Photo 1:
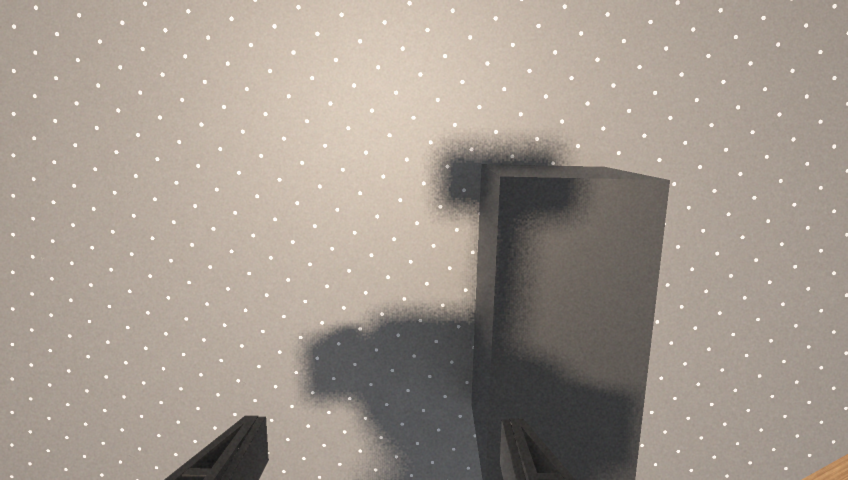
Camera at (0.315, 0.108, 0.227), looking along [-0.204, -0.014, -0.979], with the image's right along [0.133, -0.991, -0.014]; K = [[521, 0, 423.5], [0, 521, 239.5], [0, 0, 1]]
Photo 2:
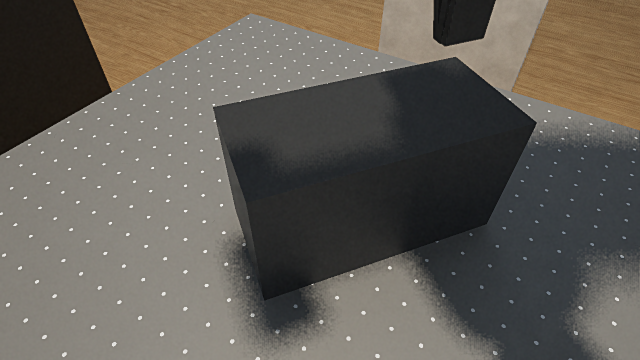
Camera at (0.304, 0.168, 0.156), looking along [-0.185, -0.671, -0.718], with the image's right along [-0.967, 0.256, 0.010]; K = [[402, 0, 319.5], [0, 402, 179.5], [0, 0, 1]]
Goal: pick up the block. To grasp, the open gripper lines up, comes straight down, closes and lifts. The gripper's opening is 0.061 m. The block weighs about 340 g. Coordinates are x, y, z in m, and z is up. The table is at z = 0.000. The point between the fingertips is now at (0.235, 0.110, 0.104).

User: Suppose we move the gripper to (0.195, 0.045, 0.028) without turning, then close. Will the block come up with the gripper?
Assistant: Yes

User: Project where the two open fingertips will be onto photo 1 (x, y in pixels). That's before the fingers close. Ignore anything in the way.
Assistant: (469, 438) and (614, 440)

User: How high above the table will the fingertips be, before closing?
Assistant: 0.028 m
